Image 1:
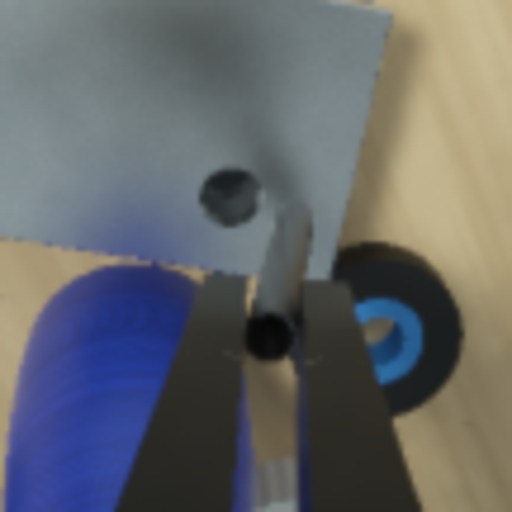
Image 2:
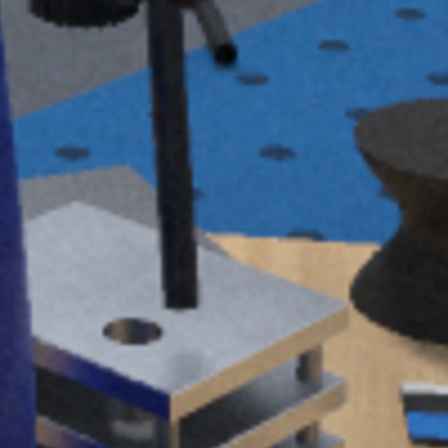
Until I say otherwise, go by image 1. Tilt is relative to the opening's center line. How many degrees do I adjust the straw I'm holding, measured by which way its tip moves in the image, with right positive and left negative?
-7°
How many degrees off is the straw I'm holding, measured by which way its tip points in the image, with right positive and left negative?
7°
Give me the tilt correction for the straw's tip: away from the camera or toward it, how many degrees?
Toward the camera, 10°
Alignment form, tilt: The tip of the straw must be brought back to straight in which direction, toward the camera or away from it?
The tip must be brought back 10° toward the camera.
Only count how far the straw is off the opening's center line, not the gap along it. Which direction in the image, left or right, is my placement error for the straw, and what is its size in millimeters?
Right, 10.6 mm
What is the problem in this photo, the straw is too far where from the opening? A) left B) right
B
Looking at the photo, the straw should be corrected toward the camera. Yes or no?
Yes
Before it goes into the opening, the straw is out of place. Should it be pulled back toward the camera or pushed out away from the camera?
Pulled back
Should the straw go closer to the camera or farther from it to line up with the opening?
Closer
